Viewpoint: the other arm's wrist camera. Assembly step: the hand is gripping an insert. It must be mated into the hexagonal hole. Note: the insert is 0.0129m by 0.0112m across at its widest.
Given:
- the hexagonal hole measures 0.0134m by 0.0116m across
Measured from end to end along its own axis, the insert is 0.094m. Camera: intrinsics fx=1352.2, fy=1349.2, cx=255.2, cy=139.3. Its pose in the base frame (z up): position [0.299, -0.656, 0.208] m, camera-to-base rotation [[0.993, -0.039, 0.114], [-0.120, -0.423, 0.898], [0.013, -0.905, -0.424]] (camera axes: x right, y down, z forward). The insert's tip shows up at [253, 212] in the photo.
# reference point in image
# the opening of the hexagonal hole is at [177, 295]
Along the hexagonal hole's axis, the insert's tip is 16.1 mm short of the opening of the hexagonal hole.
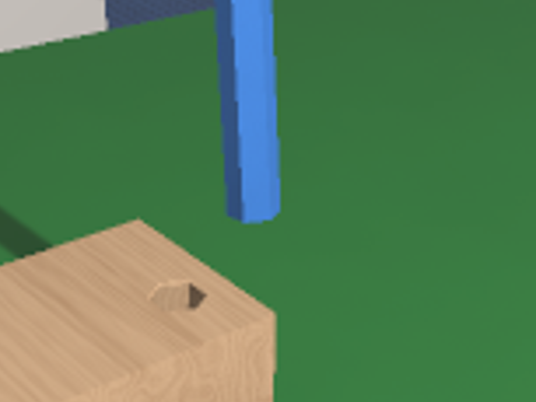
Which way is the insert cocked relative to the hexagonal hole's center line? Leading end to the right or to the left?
right
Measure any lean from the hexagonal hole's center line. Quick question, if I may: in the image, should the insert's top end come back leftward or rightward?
It should come back 3° rightward.
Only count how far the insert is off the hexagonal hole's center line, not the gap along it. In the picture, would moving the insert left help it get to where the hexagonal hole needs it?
Yes
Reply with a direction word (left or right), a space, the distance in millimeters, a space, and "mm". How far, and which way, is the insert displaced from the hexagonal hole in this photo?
right 17.8 mm
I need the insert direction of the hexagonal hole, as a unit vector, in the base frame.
[0.00, 0.00, -1.00]
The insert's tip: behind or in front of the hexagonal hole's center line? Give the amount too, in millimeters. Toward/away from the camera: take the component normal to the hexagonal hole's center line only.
behind, 11.1 mm
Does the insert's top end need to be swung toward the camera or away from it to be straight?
The top end needs to be swung toward the camera.
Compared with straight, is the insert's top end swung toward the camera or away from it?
The top end is swung away from the camera.
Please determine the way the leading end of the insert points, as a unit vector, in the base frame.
[0.05, -0.09, -0.99]
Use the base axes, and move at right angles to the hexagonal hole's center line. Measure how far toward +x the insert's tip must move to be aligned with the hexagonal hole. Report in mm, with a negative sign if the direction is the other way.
-18.8
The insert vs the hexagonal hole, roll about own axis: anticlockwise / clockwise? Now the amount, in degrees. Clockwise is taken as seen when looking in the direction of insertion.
Hard to tell from this view: somewhere between 21° clockwise and 7° anticlockwise. I'd look again from closer, or from another side.
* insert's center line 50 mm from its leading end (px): [243, 7]
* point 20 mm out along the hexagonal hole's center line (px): [176, 220]
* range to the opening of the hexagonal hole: 31.9 cm
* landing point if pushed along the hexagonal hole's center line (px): [253, 271]
